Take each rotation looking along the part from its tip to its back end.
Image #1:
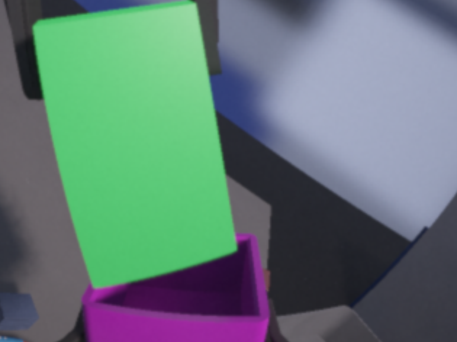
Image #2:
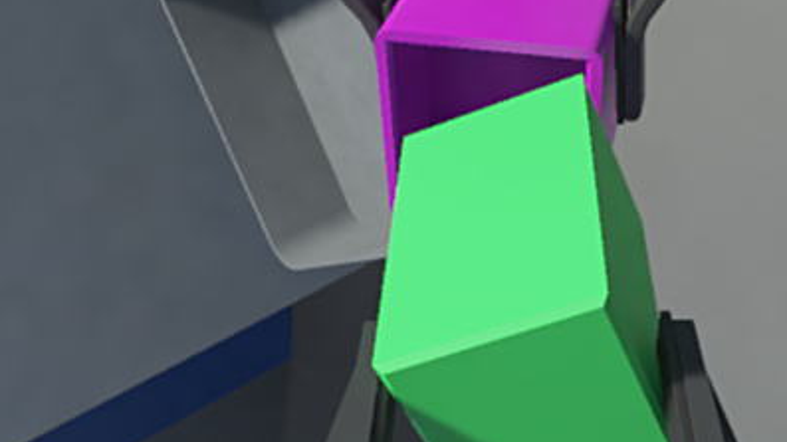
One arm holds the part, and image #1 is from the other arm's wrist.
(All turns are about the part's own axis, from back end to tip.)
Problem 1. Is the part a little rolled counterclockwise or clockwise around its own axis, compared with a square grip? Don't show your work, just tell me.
Clockwise
